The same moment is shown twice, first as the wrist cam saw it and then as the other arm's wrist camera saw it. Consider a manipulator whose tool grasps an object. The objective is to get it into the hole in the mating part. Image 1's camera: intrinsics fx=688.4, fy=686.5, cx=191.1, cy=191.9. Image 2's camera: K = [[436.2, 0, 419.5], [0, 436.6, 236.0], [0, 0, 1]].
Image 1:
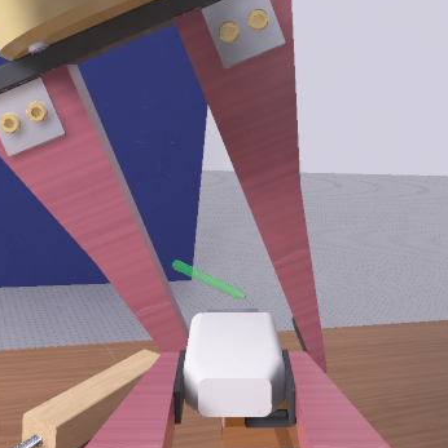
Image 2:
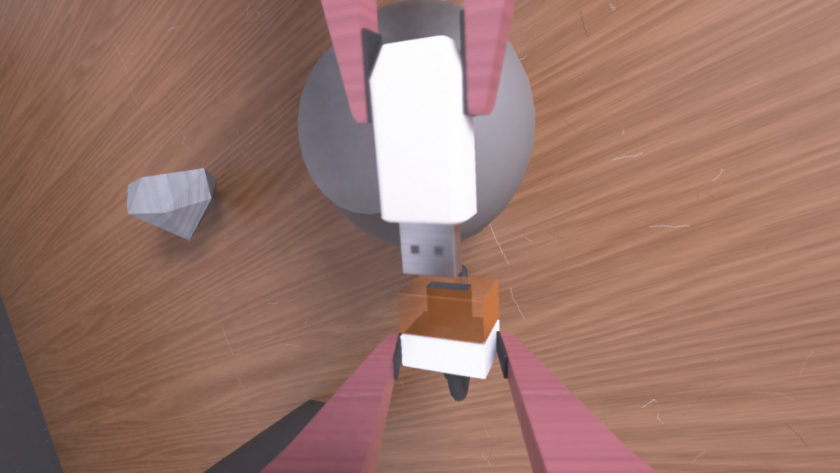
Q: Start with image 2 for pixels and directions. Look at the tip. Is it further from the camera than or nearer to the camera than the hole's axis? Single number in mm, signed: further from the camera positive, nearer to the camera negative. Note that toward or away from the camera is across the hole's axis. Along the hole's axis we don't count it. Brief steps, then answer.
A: Image 2: tip at (432, 272), hole at (448, 285)
Image 1: tip at (233, 317), hole at (268, 418)
Let g be the gap along the axis, d the offset away from image 2's camera, and s the offset to the right in image 2
s ≈ -3.9 mm
In image 2 it looks 2.9 mm out along the axis: 0.94 g + 0.35 d + 0.01 s = 2.9
In image 1 it looks -23.7 mm out along the axis: 0.43 g + 0.87 d + 0.24 s = -23.7
Solving: g = 15.8 mm, d = -34.0 mm
Final answer: -34.0
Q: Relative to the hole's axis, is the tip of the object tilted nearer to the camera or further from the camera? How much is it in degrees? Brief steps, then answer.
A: If it were straight, the object would be seen about 71° from end-on
It's seen about 71° from end-on
Its tail end leans 71 - 71 = 0°
Final answer: 0 degrees
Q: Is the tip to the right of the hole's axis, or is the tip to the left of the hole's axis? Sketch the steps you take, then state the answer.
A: Tip at (432, 272), hole at (448, 285)
Gap along the axis ≈ 15.8 mm
Pushed straight in, it lands at (436, 340)
Its miss has a component of 14.9 px to the left
Scale that way ≈ 3.85 px/mm
Offset = 14.9 / 3.85 = 3.9 mm
Final answer: Left
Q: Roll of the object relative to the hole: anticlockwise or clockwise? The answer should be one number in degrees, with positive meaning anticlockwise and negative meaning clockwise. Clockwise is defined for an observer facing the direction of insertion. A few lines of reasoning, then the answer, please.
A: Across its tip, its midline runs from (406, 271) to (459, 275)
Matched to the hole, that would run from (406, 271) to (459, 274)
So it's rolled about 1° clockwise
Final answer: -1
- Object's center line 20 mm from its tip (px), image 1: (233, 346)
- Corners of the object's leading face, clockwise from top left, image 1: (207, 308), (258, 308), (258, 326), (208, 326)
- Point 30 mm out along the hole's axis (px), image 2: (443, 185)
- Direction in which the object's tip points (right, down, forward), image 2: [0.06, 0.97, 0.24]
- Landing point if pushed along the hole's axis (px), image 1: (232, 299)
